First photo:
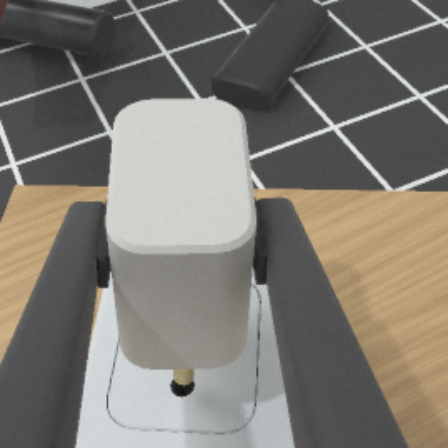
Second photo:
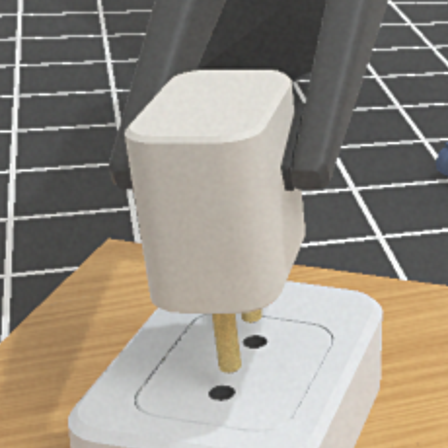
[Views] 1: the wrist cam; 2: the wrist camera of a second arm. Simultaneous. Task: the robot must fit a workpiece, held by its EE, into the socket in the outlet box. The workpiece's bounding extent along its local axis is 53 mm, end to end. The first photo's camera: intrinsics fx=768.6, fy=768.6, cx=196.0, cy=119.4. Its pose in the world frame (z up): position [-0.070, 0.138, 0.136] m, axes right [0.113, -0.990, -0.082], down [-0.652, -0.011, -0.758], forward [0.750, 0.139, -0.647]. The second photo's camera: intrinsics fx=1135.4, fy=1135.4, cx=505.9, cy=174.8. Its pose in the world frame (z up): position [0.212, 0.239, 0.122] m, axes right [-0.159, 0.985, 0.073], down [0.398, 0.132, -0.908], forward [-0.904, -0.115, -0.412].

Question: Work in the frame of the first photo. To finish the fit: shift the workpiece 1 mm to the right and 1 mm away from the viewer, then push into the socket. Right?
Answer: No. Tilt the workpiece's tail end 5° to the left, pivoting on its tip. Twist it 7° clockwise, as seen from its tail end. Then make that move, and guide it straight in.
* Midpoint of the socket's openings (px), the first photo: [187, 346]
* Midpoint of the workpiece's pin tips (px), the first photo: [183, 337]
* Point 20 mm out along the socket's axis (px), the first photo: [178, 292]
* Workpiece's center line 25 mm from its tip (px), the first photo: [181, 265]
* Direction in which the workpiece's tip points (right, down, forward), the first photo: [0.00, 0.75, 0.66]
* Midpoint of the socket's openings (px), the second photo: [239, 366]
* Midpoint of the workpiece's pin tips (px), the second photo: [241, 342]
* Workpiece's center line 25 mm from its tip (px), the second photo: [228, 233]
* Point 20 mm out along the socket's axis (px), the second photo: [236, 281]
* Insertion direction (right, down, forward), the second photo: [-0.07, 0.91, 0.41]
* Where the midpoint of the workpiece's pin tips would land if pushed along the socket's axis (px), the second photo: [242, 364]
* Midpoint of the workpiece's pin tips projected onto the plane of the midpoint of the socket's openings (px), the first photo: [185, 350]
